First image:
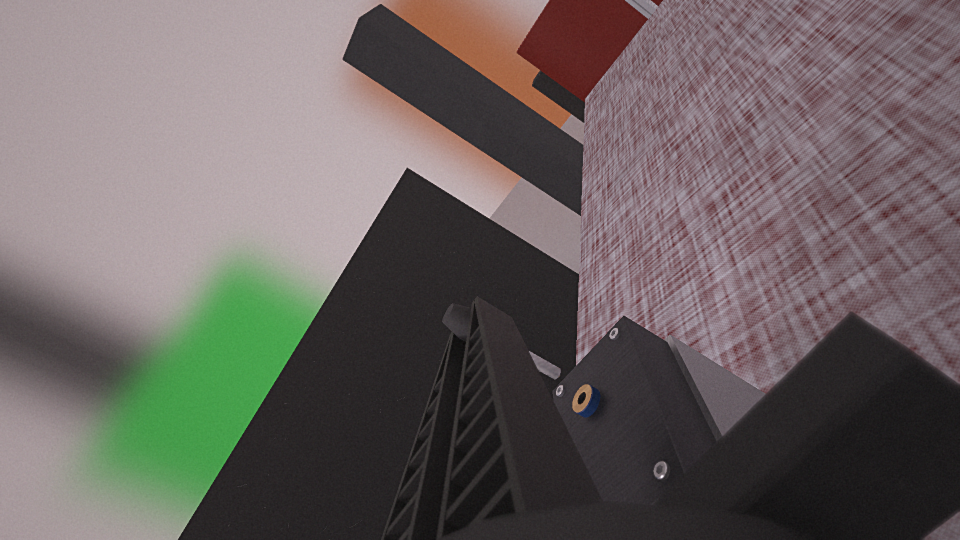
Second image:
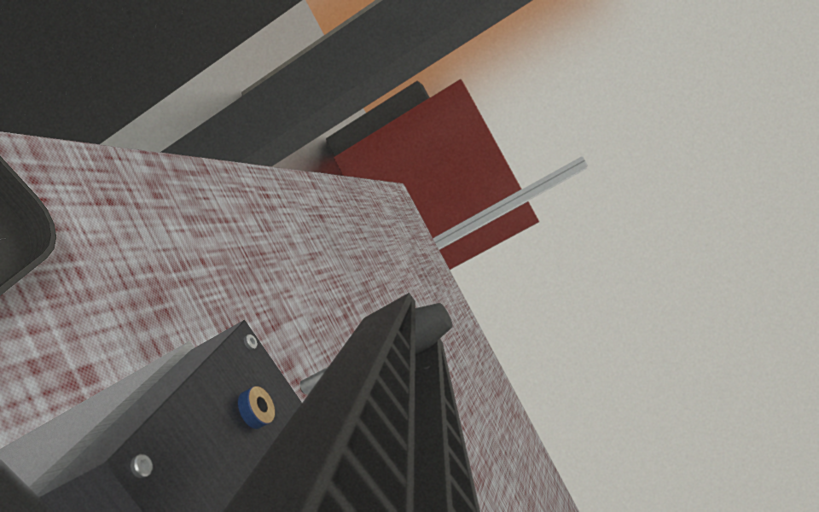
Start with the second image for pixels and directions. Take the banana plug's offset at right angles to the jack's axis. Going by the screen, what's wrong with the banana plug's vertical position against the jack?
It's low
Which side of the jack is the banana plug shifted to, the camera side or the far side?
The far side, 3.0 mm.
